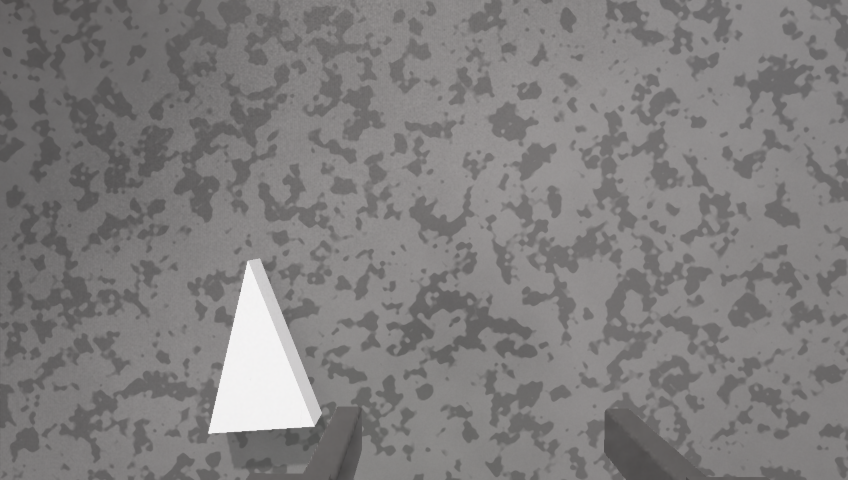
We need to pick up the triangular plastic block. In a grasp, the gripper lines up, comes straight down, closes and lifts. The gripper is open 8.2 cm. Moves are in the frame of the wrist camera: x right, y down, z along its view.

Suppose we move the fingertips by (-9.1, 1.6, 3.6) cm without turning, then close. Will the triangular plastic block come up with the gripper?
Yes.
